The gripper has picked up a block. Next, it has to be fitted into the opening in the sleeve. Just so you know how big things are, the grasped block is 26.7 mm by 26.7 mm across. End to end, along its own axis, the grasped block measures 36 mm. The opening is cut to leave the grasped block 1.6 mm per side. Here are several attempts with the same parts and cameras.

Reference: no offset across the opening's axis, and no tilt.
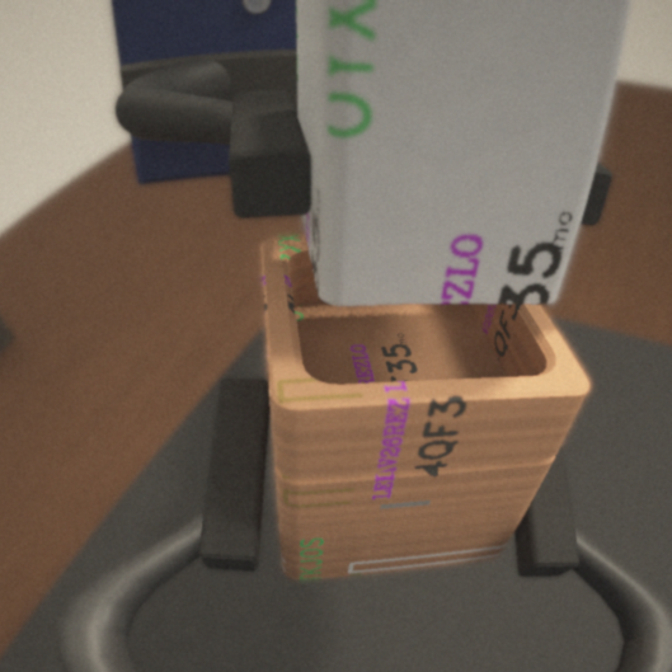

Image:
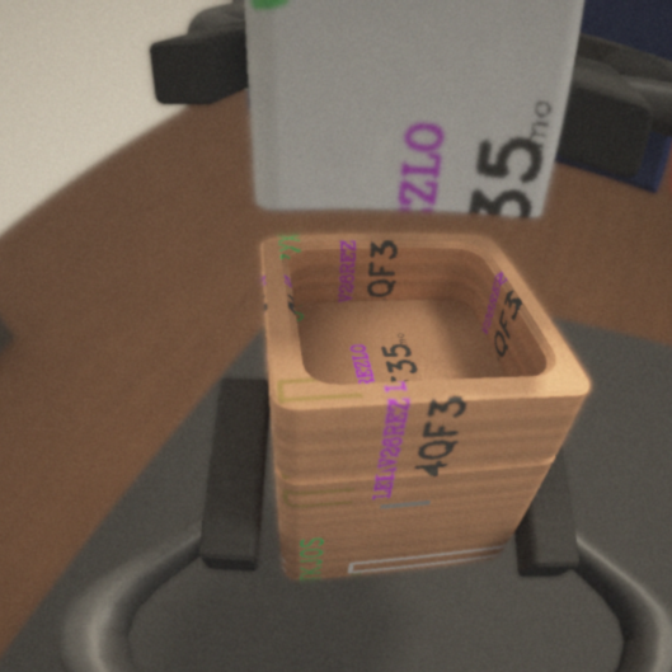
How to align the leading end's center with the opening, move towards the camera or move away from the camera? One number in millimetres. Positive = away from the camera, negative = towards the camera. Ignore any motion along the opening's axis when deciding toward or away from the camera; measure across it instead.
3
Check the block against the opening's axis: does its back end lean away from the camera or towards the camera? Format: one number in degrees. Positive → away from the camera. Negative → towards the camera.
0
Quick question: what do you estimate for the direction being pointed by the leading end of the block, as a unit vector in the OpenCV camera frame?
[0.01, 0.64, 0.77]
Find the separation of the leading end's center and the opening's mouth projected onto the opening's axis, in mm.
19 mm

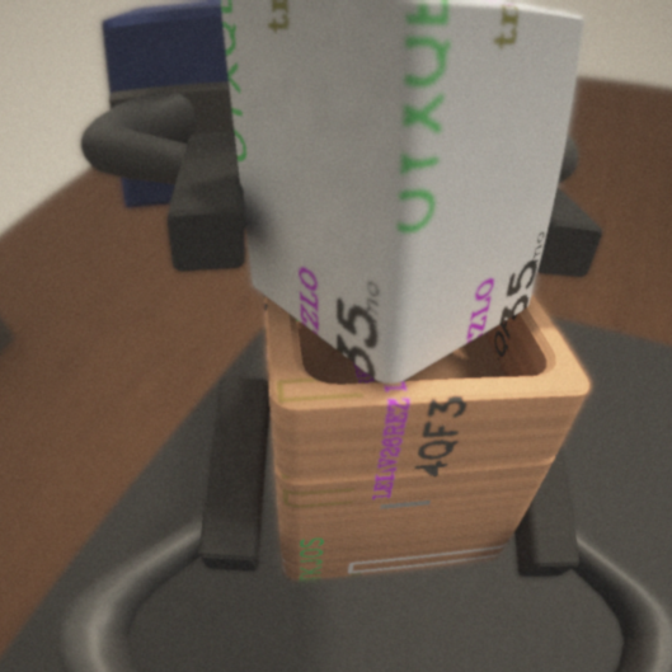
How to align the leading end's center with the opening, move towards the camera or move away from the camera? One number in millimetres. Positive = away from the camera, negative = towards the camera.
1
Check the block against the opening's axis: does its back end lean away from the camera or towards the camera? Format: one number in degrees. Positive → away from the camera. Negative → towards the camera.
-1
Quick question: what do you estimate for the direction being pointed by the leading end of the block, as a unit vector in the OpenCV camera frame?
[0.05, 0.64, 0.77]
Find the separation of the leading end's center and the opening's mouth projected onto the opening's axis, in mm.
1 mm

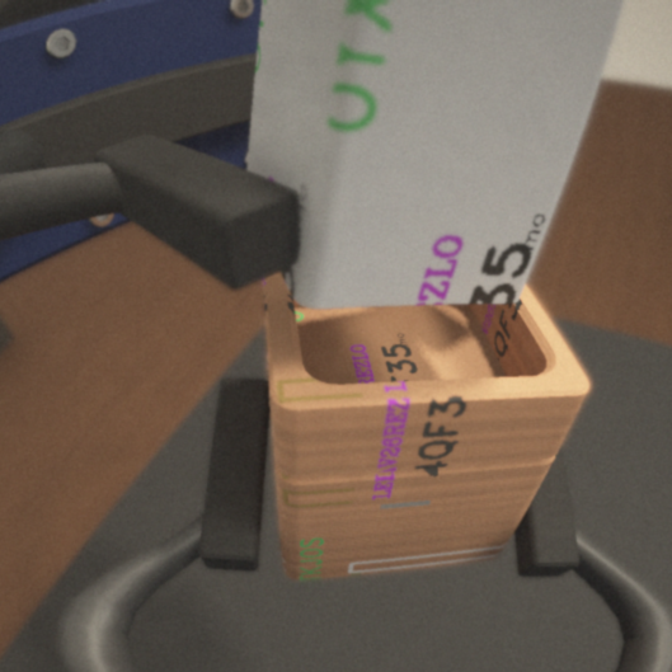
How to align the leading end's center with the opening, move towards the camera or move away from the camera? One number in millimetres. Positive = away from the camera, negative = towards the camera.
2
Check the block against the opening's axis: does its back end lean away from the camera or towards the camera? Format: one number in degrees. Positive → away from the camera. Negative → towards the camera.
2
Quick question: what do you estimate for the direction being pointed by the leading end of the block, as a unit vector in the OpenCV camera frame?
[-0.11, 0.65, 0.75]
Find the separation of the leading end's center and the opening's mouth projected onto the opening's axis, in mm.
8 mm

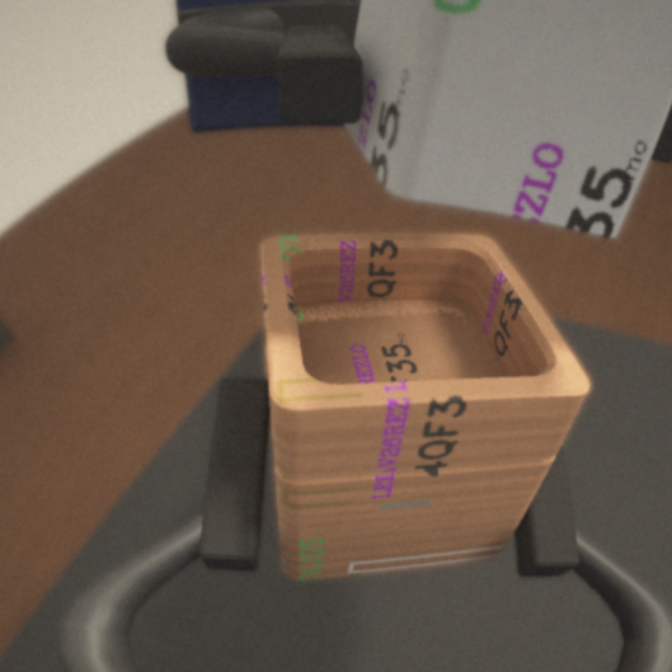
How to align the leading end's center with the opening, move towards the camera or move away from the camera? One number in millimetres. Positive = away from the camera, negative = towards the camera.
-2
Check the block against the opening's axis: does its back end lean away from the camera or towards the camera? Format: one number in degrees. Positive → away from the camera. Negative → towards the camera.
2
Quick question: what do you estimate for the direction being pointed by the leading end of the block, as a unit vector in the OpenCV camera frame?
[-0.11, 0.64, 0.76]
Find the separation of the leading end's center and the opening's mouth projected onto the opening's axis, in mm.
18 mm
